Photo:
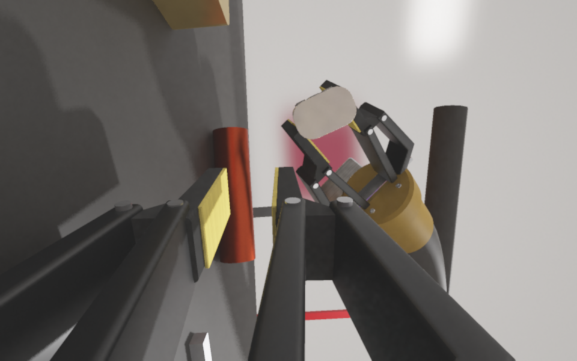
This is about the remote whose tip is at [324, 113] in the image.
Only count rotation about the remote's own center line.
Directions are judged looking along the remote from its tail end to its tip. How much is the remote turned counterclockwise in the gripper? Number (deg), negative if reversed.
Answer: 20
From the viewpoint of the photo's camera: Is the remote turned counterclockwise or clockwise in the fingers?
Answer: clockwise
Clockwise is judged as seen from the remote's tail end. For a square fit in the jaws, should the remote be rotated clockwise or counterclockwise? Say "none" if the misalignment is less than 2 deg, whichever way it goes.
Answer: clockwise
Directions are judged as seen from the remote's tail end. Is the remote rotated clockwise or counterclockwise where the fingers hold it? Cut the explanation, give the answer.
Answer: counterclockwise
